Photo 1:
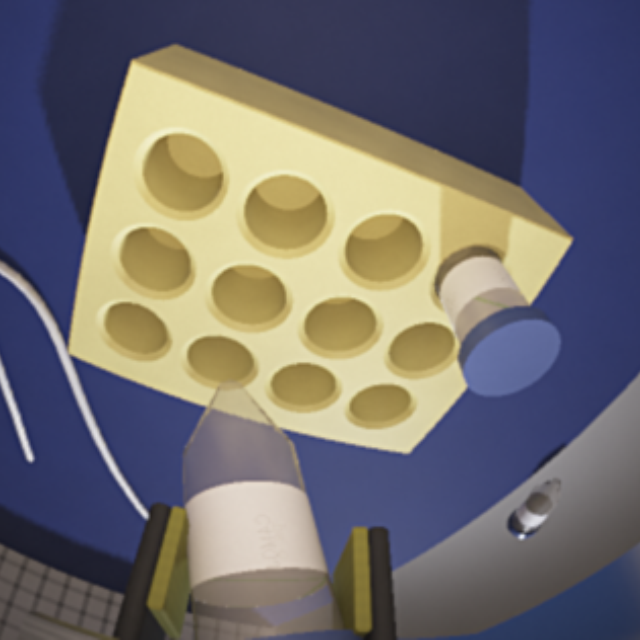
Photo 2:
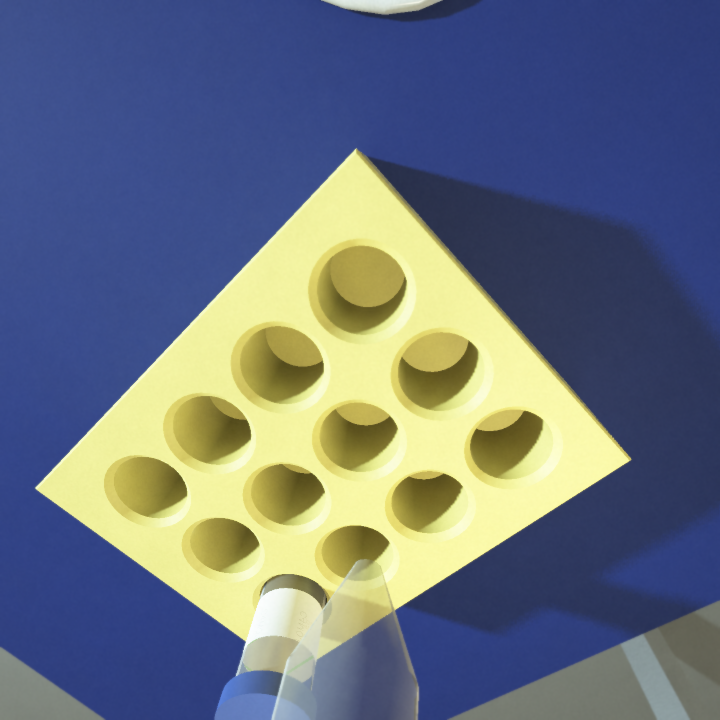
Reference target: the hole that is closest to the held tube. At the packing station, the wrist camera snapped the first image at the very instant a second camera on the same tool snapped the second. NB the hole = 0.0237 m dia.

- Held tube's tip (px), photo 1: (230, 388)
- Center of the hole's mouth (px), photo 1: (248, 299)
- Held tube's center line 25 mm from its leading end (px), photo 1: (242, 478)
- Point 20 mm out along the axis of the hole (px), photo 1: (240, 341)
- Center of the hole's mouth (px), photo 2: (359, 442)
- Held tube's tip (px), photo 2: (368, 567)
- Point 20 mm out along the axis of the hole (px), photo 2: (353, 486)
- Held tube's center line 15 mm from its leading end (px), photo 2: (356, 646)
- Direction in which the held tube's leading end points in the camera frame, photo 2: [0.14, -0.51, 0.85]
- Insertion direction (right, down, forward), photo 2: [0.05, -0.35, 0.93]
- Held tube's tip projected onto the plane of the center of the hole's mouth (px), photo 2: (375, 449)
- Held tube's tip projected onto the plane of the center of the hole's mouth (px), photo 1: (248, 285)
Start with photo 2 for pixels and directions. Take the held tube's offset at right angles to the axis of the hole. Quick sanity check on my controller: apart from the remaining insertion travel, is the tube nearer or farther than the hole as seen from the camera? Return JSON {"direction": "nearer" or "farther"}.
{"direction": "farther"}
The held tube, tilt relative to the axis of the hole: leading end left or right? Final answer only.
Right
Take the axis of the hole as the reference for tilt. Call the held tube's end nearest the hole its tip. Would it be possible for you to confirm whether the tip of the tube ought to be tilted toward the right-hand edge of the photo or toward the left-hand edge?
It ought to be tilted toward the left-hand edge.
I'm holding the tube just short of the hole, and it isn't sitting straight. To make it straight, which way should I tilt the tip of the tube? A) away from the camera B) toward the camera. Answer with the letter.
A
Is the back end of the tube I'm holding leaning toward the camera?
No.
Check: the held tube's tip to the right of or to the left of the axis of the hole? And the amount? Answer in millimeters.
4.8 mm right
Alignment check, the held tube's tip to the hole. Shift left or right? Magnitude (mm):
4.8 mm left
